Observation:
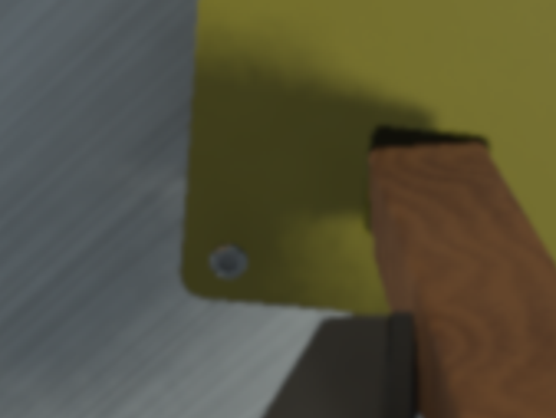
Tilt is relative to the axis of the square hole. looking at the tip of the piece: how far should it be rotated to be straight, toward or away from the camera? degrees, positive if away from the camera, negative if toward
-3°
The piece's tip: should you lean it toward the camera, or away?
toward
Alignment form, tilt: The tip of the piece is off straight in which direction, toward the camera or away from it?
The tip is off straight by 3° away from the camera.
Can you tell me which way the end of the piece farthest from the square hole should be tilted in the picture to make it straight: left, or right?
Left
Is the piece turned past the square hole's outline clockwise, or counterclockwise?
counterclockwise
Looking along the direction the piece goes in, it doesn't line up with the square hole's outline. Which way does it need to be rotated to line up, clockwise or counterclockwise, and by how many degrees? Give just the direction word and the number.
clockwise 8
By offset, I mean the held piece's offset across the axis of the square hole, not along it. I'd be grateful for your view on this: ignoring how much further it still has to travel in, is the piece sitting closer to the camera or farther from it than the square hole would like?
closer
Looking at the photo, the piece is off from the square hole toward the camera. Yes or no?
Yes
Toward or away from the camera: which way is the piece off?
Toward the camera
